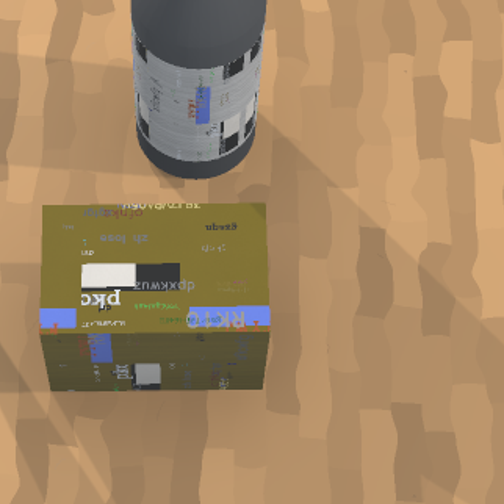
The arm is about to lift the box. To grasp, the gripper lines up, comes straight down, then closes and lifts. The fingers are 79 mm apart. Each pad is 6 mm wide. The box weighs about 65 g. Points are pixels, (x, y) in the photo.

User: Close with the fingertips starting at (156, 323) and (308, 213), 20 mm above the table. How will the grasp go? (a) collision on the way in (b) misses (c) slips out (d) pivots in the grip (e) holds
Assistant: a
